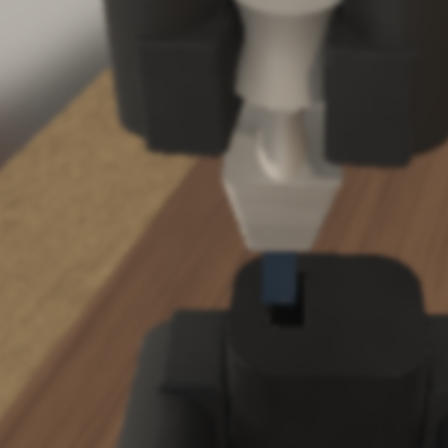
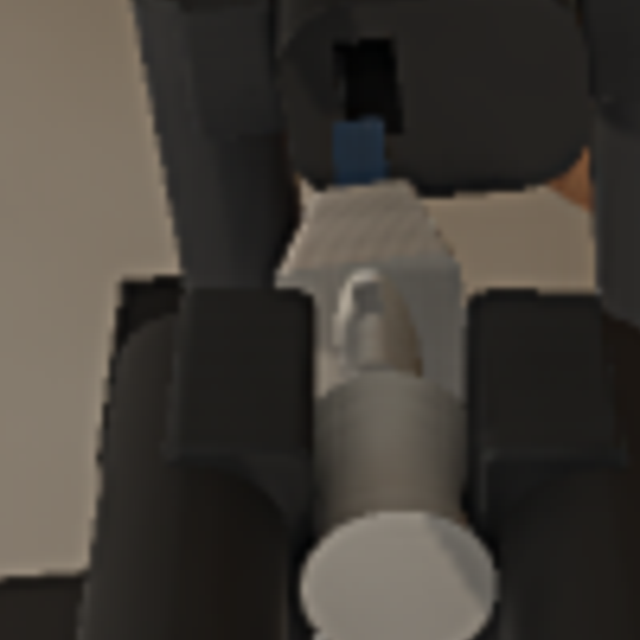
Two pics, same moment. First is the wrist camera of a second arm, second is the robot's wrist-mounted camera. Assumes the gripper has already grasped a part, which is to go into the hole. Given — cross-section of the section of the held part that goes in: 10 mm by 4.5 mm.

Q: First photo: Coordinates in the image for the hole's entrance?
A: (286, 296)
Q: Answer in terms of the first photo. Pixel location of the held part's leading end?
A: (278, 278)
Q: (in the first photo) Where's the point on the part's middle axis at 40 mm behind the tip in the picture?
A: (286, 28)
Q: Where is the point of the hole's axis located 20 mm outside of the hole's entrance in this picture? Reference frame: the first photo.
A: (286, 189)
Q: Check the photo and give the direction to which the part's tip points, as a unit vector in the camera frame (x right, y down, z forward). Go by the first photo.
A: [-0.03, 0.90, 0.44]
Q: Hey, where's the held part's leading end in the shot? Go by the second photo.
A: (363, 161)
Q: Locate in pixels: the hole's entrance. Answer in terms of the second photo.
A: (369, 88)
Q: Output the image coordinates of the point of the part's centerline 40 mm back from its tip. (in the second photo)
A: (393, 523)
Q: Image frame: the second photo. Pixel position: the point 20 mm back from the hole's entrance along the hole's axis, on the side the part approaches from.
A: (376, 236)
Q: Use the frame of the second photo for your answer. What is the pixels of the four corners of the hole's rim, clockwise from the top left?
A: (333, 43), (393, 37), (404, 132), (345, 138)
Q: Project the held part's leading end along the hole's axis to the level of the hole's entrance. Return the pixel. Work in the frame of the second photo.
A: (361, 115)
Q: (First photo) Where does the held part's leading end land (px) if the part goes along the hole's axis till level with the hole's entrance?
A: (278, 312)
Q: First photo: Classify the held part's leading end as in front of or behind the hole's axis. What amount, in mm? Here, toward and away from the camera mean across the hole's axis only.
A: In front, 3 mm
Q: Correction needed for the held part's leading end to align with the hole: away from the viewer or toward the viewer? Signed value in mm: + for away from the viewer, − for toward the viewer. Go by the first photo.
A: 3
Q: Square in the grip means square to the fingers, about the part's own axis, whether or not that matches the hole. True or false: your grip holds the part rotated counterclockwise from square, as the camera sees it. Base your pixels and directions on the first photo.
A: True
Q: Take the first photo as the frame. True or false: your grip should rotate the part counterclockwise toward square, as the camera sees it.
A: False
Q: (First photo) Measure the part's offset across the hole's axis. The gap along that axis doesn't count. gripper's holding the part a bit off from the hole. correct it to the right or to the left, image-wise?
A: to the right
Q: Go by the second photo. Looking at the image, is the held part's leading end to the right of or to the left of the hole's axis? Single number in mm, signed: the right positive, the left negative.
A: -1
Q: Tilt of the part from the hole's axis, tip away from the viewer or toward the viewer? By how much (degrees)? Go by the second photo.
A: Away, 1°
